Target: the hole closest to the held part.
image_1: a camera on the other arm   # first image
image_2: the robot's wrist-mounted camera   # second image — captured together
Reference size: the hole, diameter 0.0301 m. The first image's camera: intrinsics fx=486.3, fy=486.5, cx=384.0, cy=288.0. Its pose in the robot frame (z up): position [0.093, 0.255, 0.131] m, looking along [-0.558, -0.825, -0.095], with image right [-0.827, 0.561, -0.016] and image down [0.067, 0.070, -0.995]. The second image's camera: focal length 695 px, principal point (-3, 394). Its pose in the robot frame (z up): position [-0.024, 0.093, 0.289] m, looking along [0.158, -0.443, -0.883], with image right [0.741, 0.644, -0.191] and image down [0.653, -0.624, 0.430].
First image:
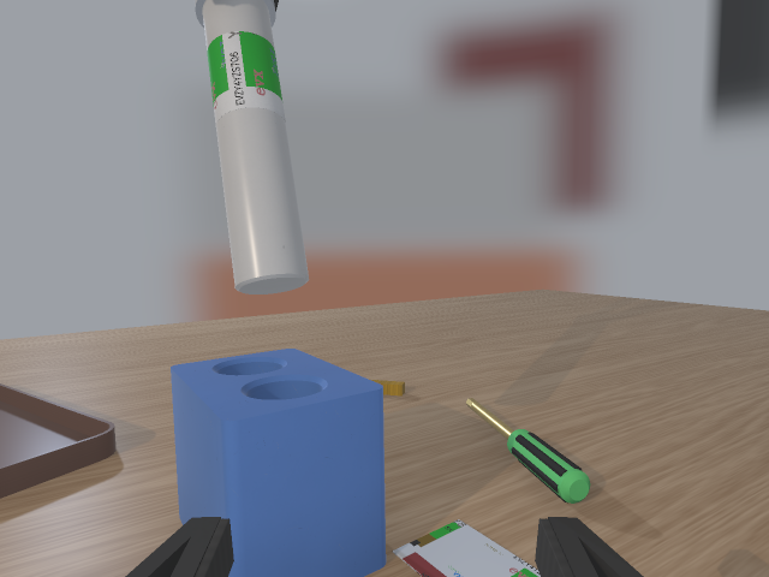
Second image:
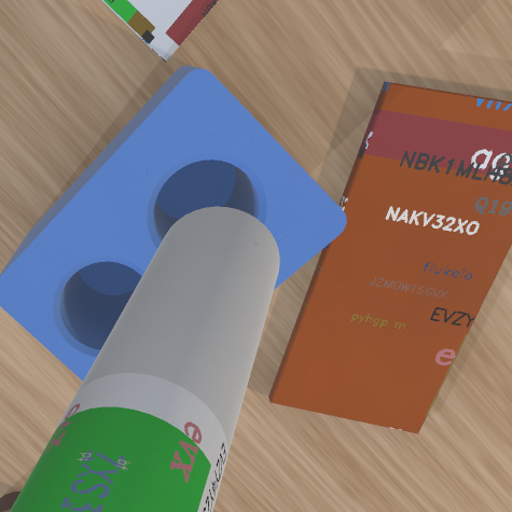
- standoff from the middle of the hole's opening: 40.1 mm
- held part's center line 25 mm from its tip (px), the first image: (265, 226)
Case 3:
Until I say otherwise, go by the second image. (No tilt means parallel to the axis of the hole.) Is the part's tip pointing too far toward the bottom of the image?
No
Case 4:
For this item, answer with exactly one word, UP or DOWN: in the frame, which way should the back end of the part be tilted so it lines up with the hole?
UP
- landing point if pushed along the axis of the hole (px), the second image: (206, 225)
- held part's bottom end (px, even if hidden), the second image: (218, 260)
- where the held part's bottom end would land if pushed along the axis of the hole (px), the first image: (277, 386)
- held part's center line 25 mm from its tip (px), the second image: (196, 311)
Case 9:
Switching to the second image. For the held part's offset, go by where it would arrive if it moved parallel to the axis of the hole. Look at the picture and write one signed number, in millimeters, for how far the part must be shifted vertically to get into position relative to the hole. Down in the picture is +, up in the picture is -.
-3.3 mm
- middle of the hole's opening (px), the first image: (284, 386)
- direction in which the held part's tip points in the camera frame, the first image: [0.17, 0.97, -0.19]
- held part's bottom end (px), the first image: (273, 286)
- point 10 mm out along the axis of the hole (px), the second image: (208, 221)
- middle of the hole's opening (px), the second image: (205, 214)
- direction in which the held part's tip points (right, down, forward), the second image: [0.41, -0.59, 0.69]
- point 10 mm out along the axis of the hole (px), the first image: (284, 361)
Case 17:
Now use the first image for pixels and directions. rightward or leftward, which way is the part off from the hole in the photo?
leftward
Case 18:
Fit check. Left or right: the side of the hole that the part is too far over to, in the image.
Left
